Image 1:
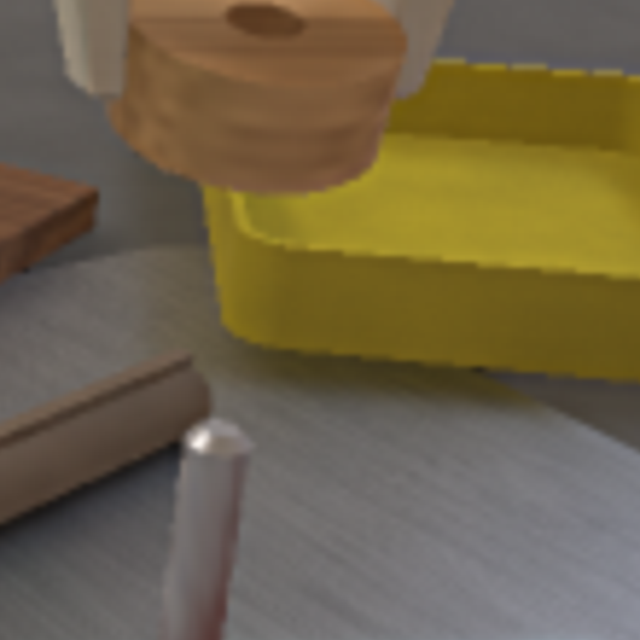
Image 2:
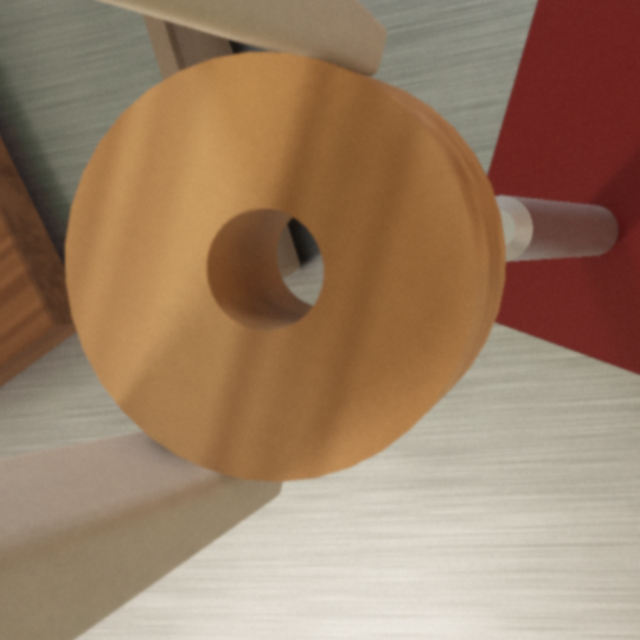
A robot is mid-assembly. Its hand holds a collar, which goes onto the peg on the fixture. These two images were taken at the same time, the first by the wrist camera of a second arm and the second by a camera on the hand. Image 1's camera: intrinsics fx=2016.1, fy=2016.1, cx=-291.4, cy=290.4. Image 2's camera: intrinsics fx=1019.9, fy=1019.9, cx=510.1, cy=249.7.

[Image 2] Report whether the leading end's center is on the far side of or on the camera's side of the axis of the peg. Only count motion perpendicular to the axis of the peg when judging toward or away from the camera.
Far side

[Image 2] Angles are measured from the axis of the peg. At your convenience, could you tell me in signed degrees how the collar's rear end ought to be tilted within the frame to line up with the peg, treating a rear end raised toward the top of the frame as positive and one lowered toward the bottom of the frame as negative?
+3°

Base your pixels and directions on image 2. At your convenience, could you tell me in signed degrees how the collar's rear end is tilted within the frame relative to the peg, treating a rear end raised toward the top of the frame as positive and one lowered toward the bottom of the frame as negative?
-3°

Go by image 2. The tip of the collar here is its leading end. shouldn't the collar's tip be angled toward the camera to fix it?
yes

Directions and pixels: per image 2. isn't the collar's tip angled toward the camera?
no

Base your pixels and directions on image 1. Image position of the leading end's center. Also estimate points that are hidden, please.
(240, 125)

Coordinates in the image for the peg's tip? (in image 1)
(219, 428)

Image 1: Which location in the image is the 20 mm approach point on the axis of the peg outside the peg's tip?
(239, 287)

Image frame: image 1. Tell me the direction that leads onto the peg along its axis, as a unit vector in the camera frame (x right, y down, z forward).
[-0.03, 0.92, 0.39]

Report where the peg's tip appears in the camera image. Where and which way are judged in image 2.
(496, 228)

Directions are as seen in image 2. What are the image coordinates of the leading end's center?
(326, 256)

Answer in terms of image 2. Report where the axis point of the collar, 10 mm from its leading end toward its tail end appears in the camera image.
(285, 265)

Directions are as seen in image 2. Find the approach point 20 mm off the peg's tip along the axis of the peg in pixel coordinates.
(432, 227)

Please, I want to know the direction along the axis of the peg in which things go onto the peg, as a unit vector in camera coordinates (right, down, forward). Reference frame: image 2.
[0.34, -0.01, 0.94]

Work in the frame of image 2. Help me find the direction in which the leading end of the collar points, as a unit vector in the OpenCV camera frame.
[0.15, -0.07, 0.99]

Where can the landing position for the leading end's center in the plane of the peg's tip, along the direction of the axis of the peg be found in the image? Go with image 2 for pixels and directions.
(491, 250)

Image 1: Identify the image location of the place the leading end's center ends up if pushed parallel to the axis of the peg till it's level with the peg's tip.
(199, 429)

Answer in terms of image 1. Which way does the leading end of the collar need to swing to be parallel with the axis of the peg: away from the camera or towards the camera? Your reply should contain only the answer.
Towards

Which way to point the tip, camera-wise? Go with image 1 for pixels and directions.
Toward the camera.
